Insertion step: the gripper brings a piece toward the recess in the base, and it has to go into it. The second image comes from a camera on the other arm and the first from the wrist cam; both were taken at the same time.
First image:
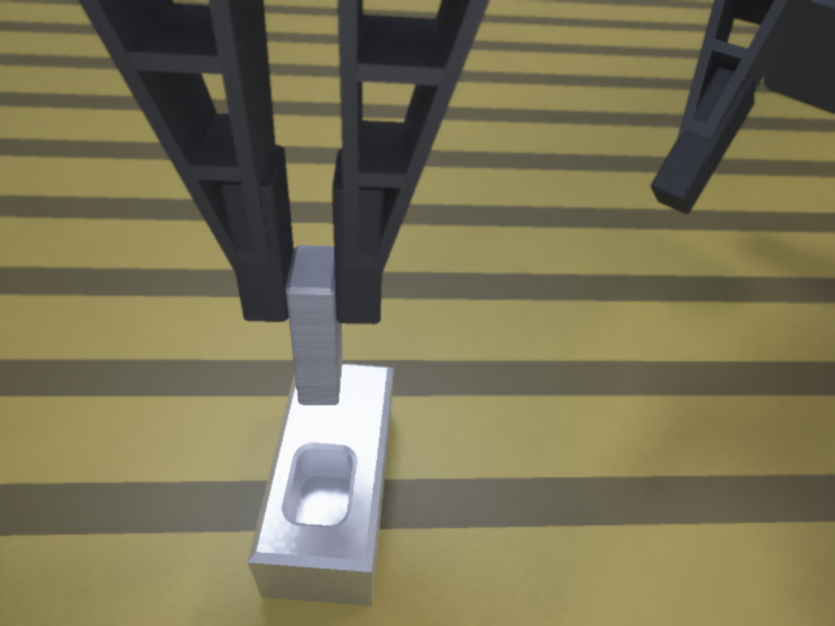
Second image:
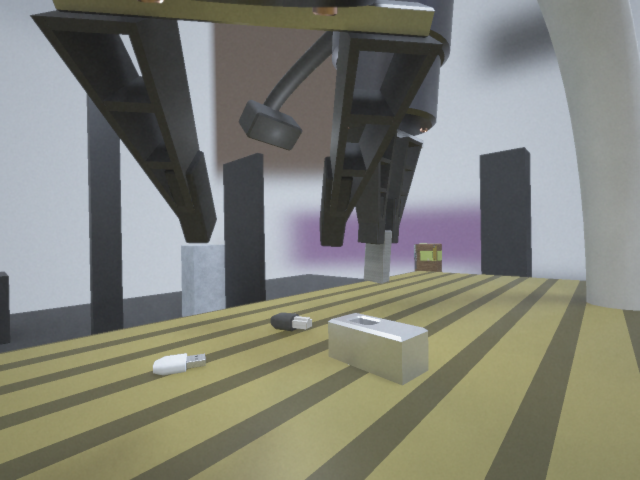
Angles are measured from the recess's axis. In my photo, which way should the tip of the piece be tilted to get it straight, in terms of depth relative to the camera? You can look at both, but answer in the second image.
Toward the camera

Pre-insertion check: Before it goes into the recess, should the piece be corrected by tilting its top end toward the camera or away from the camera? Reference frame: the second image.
Its top end should be tilted 3° away from the camera.

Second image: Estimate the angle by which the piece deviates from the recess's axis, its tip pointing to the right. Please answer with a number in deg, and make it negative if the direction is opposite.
-4

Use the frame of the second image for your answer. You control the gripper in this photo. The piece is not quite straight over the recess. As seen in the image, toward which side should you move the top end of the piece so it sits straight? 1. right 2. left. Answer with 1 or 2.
2

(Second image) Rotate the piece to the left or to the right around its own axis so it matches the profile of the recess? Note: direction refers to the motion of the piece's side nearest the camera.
Left

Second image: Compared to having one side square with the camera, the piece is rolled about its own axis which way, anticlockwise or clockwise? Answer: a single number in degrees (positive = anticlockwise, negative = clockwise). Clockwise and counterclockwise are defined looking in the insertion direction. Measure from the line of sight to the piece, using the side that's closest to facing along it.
-32

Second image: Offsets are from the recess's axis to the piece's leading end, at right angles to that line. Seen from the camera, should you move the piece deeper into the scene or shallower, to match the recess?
Deeper

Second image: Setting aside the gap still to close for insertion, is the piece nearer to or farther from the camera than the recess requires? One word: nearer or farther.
nearer

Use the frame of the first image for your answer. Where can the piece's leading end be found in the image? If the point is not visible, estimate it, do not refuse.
(321, 382)

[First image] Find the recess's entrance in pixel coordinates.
(320, 482)

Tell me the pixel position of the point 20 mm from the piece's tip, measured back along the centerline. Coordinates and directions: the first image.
(317, 321)

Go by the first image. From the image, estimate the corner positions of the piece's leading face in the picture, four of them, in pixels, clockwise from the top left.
(308, 361), (339, 361), (335, 405), (301, 404)

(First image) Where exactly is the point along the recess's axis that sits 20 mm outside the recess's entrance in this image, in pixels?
(315, 443)

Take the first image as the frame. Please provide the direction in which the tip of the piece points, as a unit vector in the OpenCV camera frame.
[-0.06, 0.74, 0.67]

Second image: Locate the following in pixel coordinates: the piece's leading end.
(376, 281)

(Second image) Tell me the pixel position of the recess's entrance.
(364, 320)

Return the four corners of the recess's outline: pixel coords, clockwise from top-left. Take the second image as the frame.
(346, 319), (359, 315), (382, 321), (369, 325)

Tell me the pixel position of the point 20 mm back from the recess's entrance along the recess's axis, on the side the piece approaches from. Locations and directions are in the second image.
(363, 292)

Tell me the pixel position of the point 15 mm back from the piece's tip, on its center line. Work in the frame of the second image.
(377, 259)

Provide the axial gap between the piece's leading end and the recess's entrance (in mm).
29.0

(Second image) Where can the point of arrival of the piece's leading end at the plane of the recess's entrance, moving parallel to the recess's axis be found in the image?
(376, 323)

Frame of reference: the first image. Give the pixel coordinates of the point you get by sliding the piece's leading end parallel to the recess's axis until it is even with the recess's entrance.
(327, 445)

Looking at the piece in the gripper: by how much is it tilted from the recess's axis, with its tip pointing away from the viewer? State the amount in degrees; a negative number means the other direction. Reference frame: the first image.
-5

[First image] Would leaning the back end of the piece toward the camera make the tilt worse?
No
